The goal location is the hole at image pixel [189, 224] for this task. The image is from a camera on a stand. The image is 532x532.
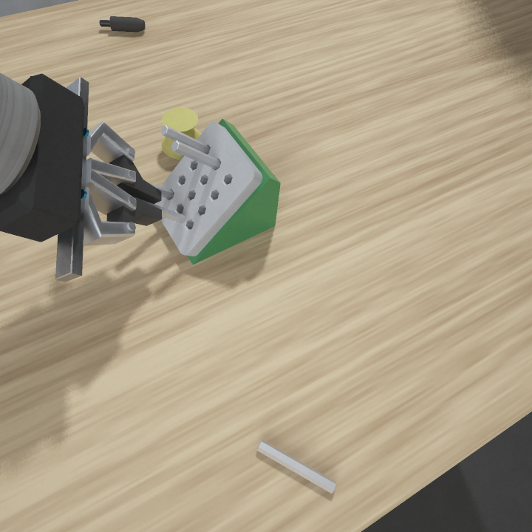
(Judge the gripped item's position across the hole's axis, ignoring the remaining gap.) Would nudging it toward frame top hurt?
Yes
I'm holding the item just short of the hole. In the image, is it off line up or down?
up
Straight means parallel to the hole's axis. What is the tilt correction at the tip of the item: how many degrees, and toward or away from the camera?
7° away from the camera
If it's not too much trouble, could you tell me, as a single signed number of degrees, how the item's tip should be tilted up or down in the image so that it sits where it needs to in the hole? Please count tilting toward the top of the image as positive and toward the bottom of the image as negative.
+5°
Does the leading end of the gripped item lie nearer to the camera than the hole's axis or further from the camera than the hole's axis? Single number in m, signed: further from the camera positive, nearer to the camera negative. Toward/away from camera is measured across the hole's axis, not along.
+0.0043
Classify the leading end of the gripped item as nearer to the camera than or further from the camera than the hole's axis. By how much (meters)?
0.0043 m further
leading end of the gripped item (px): (182, 219)
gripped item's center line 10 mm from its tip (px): (170, 214)
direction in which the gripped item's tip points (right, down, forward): [0.62, 0.19, 0.76]
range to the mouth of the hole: 27.6 cm
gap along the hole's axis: 0.0020 m
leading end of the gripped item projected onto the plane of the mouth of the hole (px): (185, 219)
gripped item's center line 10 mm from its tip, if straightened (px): (171, 216)
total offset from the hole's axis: 0.0048 m
